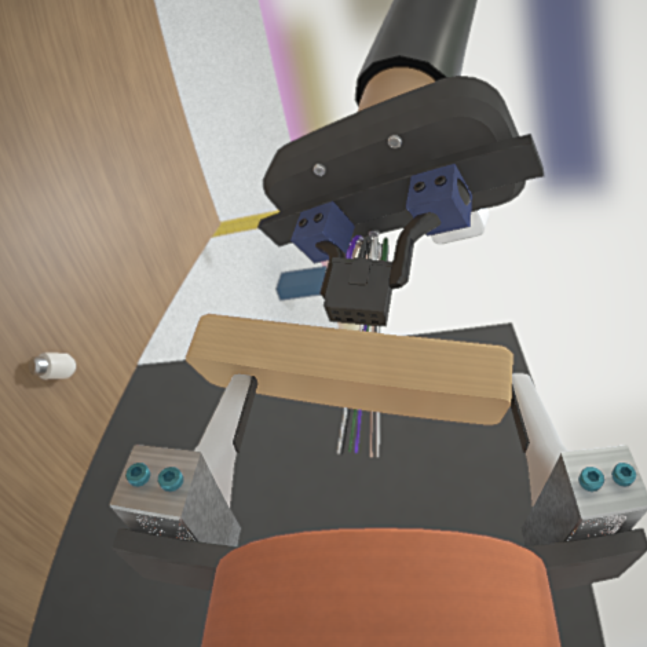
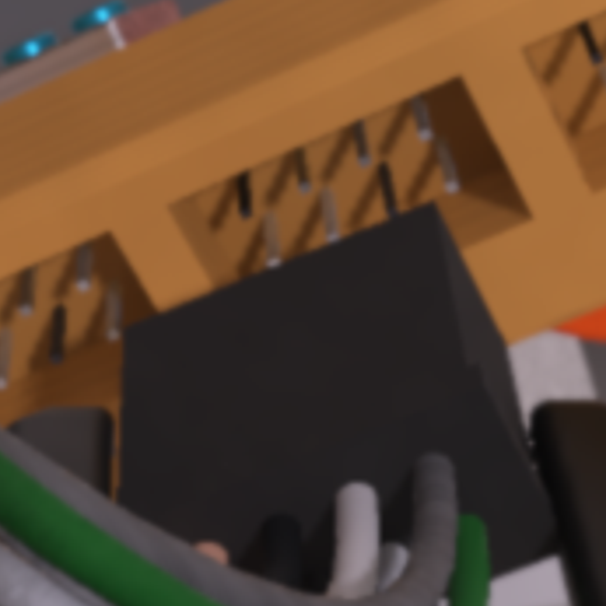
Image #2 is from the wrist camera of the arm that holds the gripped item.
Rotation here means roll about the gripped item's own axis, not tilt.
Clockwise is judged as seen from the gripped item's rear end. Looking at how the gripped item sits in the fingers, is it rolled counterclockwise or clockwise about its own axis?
counterclockwise
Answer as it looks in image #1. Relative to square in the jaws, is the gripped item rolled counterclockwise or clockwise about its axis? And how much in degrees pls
25 degrees clockwise
